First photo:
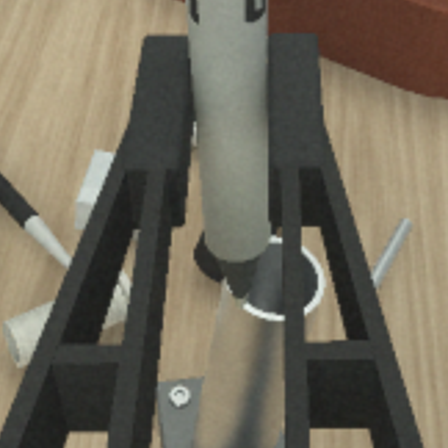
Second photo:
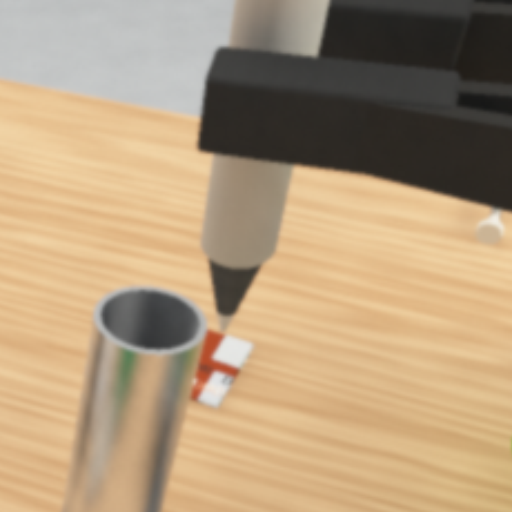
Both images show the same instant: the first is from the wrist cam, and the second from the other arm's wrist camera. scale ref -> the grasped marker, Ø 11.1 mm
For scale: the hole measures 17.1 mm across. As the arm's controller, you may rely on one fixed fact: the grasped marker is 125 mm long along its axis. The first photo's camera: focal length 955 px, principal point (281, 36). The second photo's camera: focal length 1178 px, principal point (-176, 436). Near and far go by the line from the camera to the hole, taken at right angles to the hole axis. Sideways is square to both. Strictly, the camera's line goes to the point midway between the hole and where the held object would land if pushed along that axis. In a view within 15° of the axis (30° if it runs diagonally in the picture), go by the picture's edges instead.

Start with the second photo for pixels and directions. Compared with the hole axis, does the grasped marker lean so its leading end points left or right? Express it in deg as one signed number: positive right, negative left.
3
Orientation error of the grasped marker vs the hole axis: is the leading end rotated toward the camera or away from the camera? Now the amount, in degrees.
Away, 9°
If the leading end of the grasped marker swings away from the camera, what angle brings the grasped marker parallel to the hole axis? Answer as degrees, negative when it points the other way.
-9
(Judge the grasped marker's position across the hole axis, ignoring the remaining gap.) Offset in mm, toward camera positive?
8.1 mm
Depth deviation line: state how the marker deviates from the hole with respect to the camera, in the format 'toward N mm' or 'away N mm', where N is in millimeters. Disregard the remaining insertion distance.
toward 8.1 mm
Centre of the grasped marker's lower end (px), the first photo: (241, 308)
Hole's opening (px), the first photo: (275, 276)
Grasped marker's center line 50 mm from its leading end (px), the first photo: (230, 92)
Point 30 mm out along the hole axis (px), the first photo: (301, 172)
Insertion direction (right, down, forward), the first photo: [-0.16, 0.77, 0.62]
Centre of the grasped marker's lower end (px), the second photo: (222, 329)
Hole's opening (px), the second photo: (150, 319)
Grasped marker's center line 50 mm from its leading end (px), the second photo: (269, 67)
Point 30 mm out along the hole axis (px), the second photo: (180, 168)
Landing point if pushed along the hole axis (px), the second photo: (214, 360)
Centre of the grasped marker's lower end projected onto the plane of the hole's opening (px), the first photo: (236, 329)
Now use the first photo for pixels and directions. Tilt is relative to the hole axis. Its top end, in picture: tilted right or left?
left
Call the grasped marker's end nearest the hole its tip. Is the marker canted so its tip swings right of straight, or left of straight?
Right
